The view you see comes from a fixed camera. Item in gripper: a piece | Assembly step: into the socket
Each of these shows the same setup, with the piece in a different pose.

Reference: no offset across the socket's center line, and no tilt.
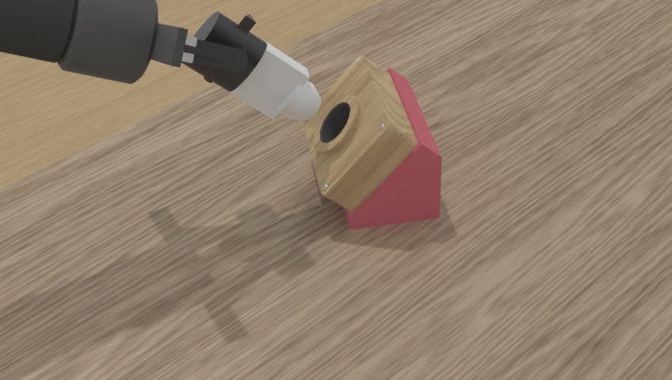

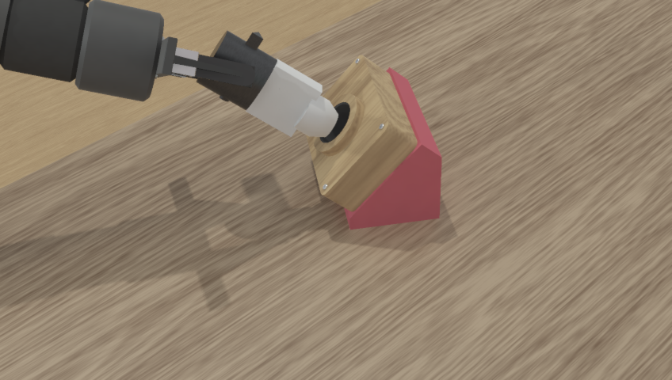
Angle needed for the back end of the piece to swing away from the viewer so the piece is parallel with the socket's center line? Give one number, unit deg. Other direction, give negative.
-13
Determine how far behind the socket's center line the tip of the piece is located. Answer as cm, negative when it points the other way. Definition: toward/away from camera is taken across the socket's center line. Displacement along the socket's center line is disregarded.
-0.40
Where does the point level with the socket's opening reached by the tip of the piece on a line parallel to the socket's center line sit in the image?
x=334, y=127
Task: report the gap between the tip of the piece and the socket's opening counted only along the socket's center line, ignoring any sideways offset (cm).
0.32

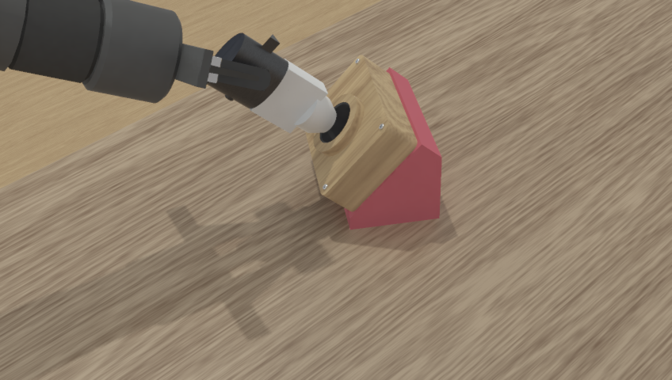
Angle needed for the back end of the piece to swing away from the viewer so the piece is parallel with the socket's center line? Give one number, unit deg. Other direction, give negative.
8
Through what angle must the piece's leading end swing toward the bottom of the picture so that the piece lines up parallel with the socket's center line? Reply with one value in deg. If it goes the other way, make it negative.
1
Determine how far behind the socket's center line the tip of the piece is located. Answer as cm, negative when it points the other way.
0.56
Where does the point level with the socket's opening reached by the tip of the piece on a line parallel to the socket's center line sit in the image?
x=330, y=122
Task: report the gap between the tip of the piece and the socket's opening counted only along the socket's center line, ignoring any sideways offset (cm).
0.30

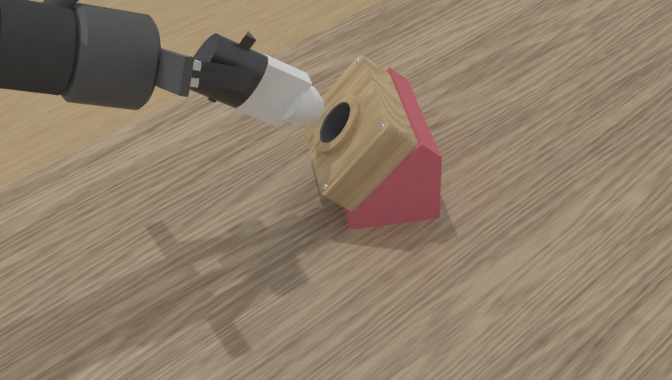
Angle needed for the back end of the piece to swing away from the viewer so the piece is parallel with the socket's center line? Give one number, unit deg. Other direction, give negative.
8
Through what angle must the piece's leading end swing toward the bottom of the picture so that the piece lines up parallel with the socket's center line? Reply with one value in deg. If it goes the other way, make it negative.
7
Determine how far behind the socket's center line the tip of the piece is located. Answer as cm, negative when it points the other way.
-0.03
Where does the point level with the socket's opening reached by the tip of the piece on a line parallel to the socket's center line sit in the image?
x=334, y=122
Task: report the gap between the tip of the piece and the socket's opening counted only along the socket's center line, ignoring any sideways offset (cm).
1.74
